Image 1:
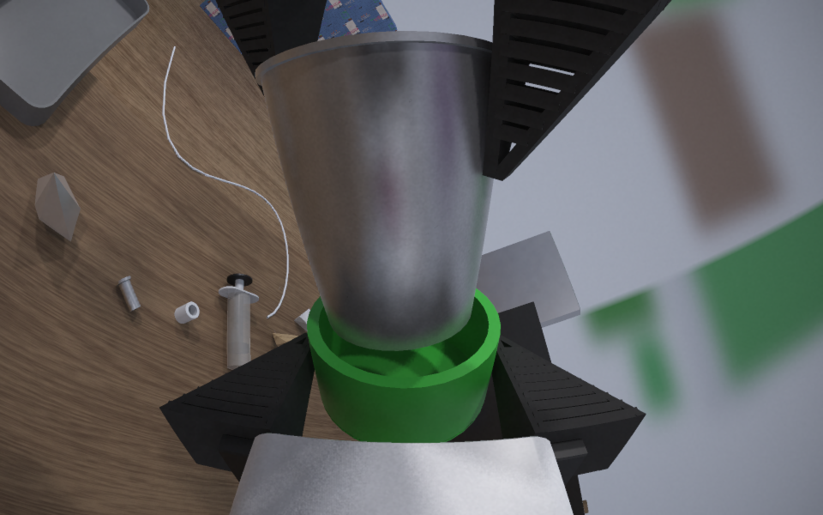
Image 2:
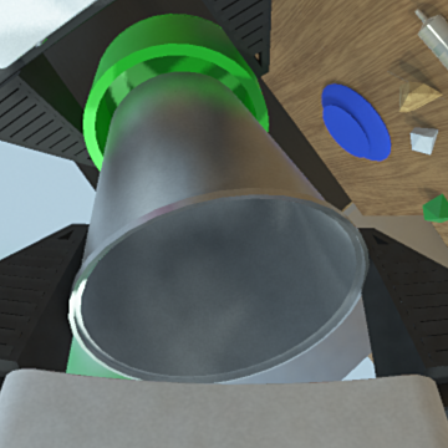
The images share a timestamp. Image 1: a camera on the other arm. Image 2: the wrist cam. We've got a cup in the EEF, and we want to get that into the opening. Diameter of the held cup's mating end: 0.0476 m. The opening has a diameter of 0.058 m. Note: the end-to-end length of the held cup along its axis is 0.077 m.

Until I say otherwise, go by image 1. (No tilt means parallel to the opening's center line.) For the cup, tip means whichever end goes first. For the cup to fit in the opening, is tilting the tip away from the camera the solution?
Yes
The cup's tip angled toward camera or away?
toward
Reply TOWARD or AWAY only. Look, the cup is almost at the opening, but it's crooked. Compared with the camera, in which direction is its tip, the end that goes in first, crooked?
TOWARD
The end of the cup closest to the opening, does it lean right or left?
It leans right.
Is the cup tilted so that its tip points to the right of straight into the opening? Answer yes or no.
yes
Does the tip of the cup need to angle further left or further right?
Further left
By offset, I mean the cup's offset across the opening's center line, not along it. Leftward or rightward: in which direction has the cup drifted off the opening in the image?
Leftward
